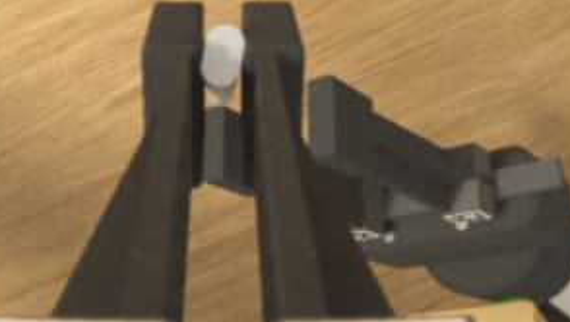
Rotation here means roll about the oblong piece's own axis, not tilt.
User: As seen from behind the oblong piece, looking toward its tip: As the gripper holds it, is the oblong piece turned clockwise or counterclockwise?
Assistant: Clockwise

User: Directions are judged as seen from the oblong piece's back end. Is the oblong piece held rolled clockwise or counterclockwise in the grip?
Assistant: Clockwise

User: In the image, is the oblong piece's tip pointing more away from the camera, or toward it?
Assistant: Away

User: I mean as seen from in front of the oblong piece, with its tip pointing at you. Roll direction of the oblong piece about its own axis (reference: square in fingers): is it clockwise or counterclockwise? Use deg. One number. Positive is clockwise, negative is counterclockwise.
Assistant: -9
